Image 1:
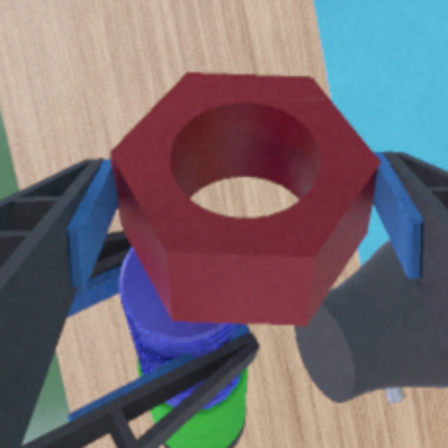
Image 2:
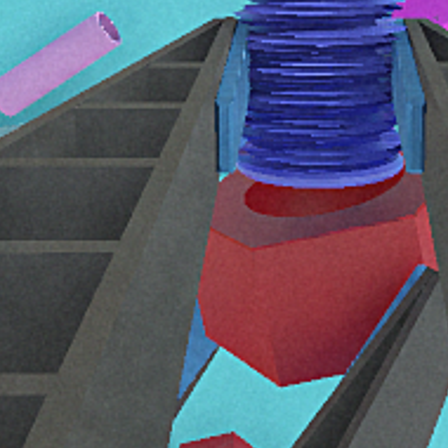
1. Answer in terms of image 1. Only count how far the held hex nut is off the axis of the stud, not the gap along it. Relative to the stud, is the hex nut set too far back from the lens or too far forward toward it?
Too far back from the lens, 6.6 mm.

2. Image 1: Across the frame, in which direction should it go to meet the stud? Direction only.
left

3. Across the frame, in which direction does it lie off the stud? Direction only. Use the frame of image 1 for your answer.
right

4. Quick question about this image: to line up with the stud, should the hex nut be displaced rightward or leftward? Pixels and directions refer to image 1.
It should be displaced leftward.

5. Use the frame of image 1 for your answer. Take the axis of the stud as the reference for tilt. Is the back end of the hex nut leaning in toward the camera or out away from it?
away

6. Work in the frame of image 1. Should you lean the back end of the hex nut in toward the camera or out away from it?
toward
